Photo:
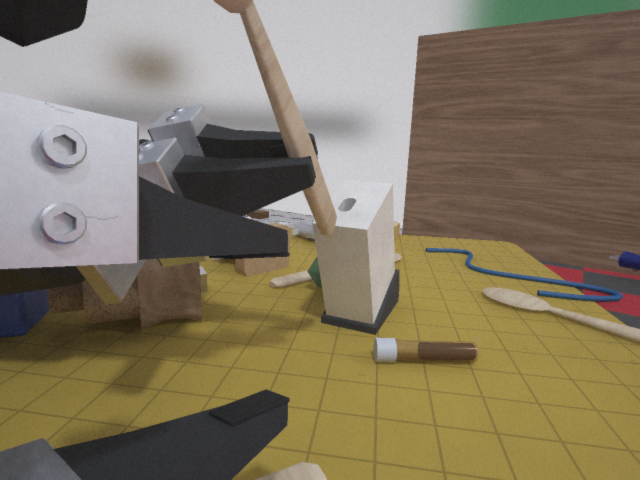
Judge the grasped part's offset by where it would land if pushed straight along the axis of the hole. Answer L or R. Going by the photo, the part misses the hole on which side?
L
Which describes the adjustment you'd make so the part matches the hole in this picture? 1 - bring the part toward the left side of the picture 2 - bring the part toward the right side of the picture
2
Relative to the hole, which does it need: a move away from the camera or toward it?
away
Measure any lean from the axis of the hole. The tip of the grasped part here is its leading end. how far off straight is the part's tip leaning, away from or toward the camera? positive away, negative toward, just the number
+20°
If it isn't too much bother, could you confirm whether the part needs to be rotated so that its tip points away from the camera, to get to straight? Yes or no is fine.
No
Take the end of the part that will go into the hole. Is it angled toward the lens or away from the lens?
Away from the lens
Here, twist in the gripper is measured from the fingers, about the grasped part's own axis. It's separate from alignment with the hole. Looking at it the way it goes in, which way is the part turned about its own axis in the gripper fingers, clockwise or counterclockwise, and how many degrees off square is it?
22° clockwise
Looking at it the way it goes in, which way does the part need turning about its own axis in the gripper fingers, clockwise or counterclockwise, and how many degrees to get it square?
22° counterclockwise
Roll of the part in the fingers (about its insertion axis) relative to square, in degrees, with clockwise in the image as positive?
22°
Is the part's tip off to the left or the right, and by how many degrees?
The right, 8°
